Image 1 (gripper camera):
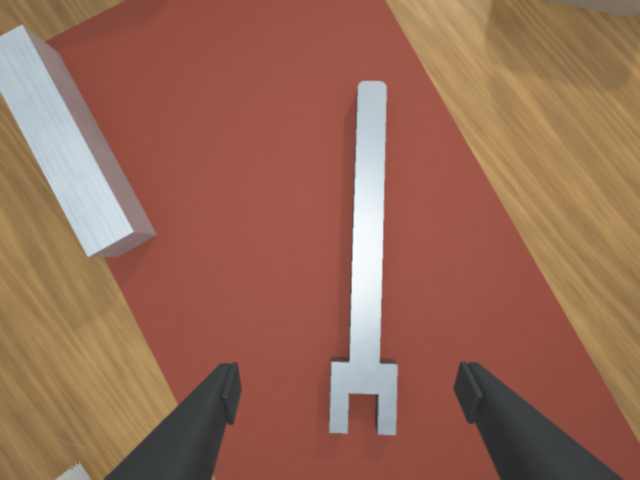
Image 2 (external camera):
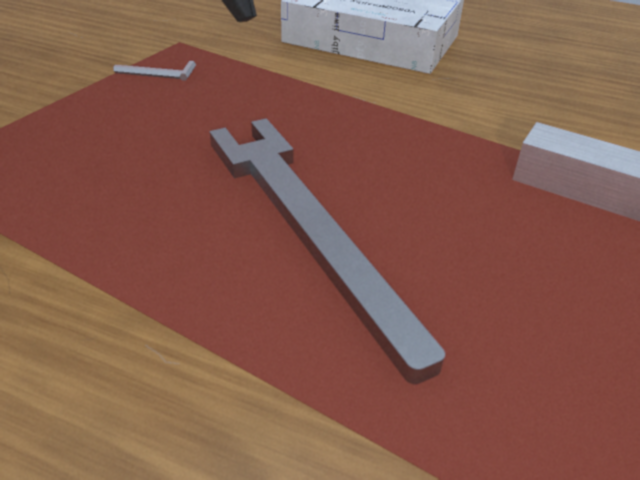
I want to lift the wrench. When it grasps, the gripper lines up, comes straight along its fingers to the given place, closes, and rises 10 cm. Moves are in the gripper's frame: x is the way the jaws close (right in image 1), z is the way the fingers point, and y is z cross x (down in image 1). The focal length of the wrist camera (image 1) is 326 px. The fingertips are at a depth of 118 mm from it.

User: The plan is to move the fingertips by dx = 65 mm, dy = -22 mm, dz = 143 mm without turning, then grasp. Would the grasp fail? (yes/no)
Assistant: yes

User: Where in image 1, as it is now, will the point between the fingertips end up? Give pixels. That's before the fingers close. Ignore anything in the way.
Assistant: [424, 190]

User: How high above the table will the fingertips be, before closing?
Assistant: 9 mm
